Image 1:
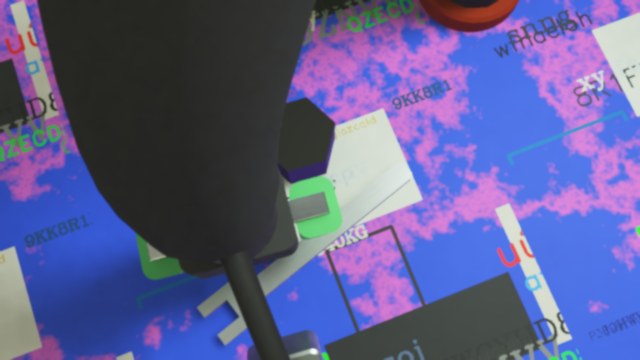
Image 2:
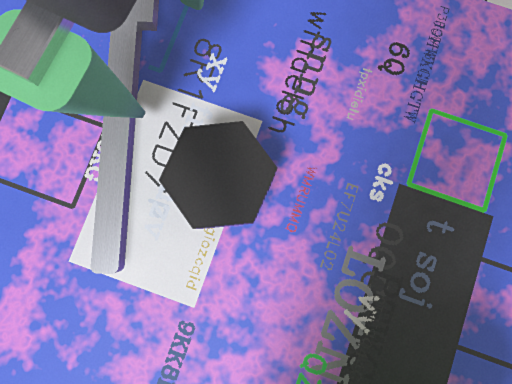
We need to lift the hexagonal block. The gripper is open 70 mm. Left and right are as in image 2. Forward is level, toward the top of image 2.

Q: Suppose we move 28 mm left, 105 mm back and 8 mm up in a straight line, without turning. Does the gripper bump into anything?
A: No
